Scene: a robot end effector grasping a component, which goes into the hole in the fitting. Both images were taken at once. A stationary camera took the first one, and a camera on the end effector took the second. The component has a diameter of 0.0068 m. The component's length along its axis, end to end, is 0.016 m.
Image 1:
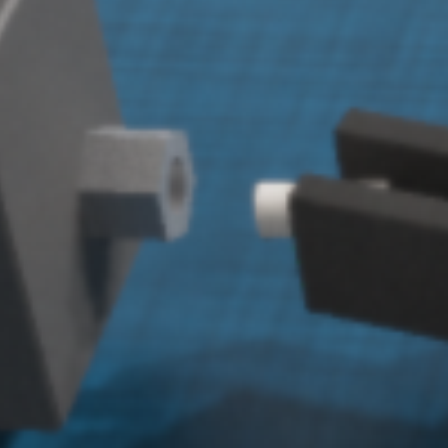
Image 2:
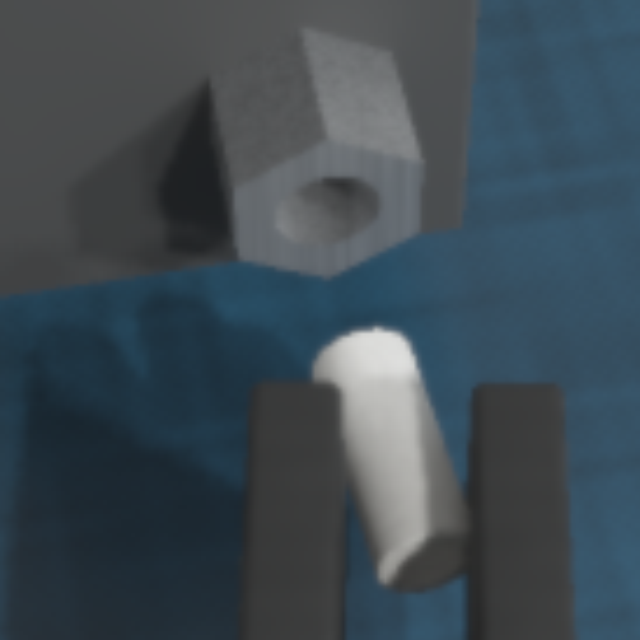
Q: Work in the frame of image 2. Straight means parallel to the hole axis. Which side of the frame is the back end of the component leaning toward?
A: Right

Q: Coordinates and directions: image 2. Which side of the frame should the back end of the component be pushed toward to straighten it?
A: Left

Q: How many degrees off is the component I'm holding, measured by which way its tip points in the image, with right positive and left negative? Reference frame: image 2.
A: -4.2°

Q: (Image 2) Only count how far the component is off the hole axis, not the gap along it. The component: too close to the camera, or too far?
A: Too far

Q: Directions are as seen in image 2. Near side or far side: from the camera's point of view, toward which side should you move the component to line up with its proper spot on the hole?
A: Near side
